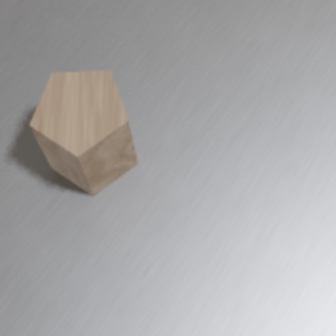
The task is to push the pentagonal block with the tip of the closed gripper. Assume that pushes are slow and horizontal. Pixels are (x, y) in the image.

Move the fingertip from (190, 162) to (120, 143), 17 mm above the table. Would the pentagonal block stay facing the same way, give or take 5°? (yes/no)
yes
